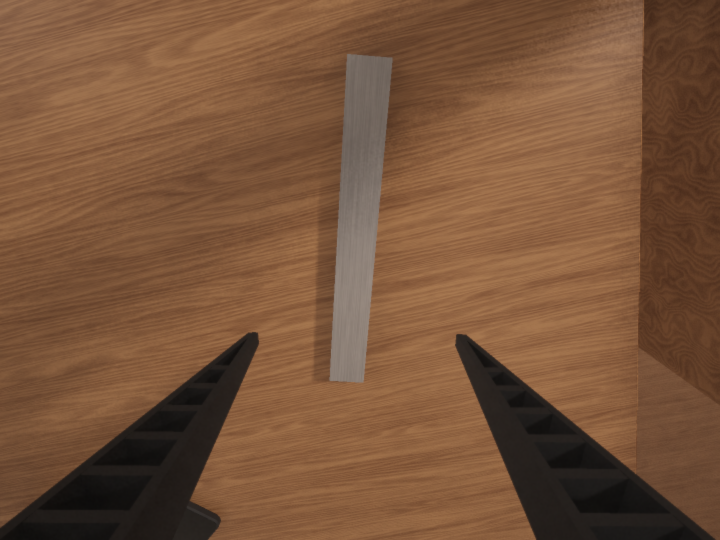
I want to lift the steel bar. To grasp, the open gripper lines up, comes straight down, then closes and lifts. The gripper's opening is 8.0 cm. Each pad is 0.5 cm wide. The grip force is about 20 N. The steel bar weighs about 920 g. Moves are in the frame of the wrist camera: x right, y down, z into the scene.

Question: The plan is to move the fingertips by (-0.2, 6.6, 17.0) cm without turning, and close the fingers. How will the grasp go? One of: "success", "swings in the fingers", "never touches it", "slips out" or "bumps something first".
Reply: swings in the fingers
